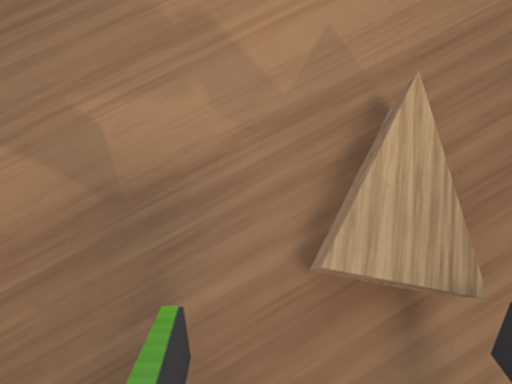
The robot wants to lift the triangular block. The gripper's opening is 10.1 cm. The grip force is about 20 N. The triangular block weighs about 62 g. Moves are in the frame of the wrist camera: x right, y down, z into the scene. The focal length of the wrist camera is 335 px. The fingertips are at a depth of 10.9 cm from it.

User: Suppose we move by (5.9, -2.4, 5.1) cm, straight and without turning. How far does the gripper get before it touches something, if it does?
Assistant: About 6.7 cm

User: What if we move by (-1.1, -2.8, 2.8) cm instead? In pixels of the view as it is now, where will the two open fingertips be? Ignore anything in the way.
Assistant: (173, 236) and (421, 231)

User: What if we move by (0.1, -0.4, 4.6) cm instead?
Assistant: (209, 283) and (428, 280)

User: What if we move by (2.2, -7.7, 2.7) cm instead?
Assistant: (256, 117) and (505, 111)

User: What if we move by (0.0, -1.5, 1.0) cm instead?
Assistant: (193, 278) and (477, 274)
